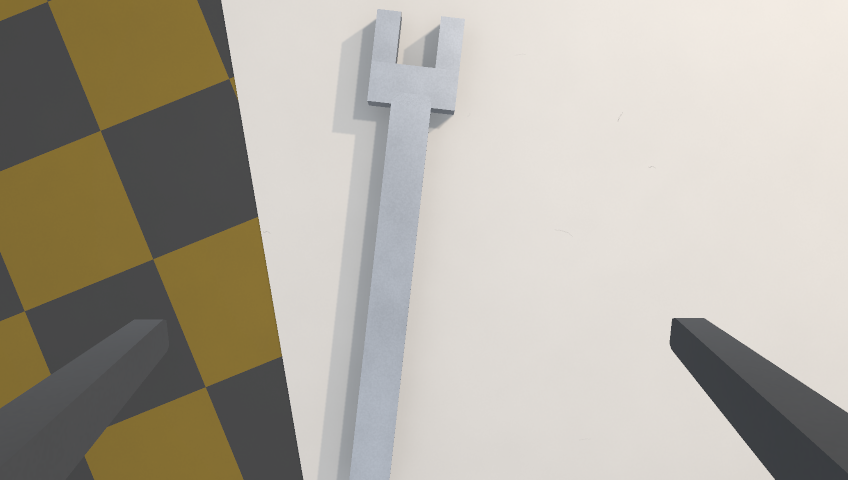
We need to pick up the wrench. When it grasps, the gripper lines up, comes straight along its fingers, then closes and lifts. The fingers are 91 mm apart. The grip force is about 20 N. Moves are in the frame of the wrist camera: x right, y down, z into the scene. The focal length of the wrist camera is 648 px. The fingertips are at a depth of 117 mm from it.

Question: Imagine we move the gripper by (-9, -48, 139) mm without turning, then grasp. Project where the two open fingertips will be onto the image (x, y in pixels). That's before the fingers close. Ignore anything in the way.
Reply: (283, 161) and (513, 160)

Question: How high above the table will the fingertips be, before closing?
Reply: 13 mm

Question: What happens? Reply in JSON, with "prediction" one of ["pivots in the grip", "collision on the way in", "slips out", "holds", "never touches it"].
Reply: {"prediction": "never touches it"}
